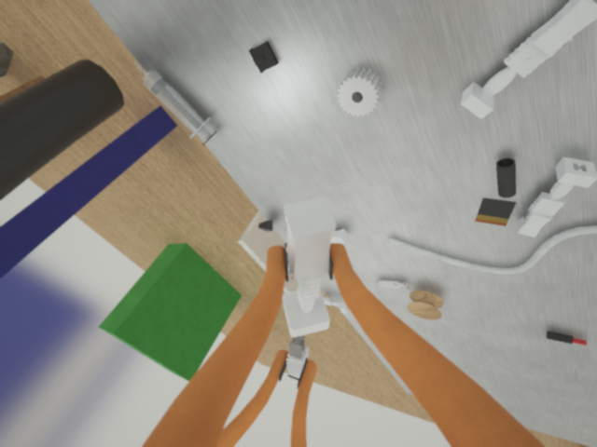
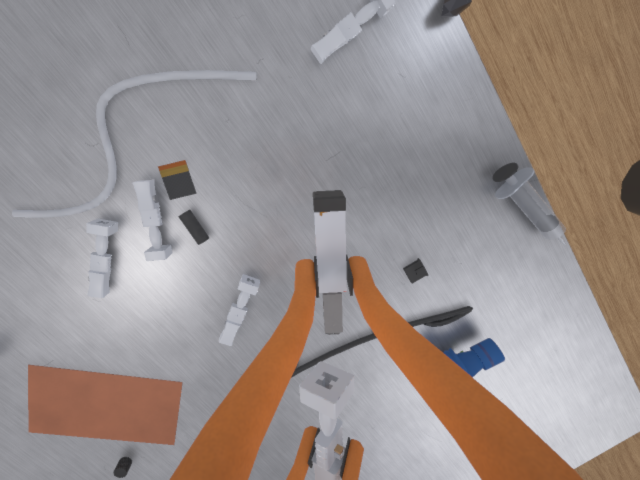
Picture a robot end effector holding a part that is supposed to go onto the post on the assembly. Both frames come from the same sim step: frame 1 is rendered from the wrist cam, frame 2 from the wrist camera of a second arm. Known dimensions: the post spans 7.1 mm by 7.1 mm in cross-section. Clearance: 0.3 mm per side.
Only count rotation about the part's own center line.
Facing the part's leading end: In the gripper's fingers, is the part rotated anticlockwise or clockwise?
clockwise
